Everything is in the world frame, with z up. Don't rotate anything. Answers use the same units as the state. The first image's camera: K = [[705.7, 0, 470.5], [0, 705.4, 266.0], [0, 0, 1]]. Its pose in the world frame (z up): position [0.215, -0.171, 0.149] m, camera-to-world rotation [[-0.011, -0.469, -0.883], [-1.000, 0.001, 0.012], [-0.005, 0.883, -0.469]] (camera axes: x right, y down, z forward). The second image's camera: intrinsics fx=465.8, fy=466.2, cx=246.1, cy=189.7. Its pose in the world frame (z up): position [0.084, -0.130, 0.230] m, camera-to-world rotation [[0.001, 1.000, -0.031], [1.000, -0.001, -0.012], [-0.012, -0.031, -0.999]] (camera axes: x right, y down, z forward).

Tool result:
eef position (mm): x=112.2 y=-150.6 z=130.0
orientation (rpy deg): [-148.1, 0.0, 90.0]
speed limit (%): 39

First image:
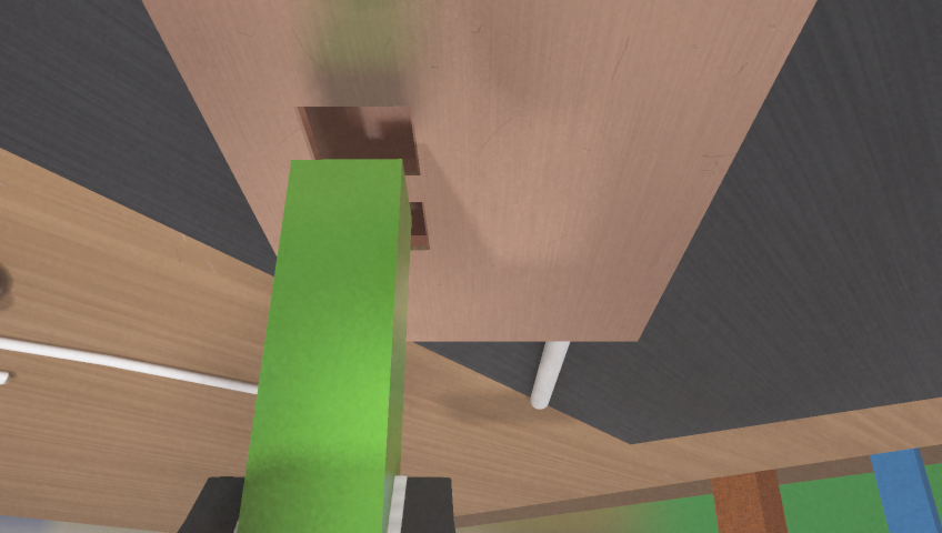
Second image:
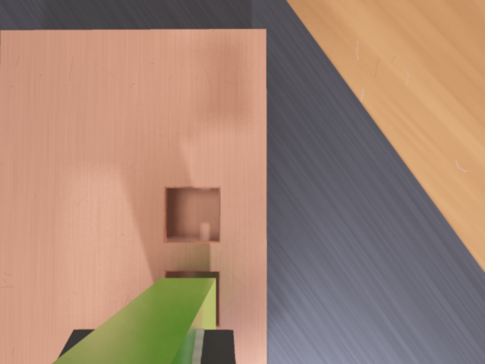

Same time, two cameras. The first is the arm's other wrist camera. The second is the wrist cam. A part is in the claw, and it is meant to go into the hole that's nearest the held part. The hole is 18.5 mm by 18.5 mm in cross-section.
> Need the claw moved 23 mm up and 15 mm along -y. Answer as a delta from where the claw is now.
x=0.0 y=-15.0 z=23.0
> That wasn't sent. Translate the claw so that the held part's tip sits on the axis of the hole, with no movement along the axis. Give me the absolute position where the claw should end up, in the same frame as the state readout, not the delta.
x=112.1 y=-150.8 z=130.0
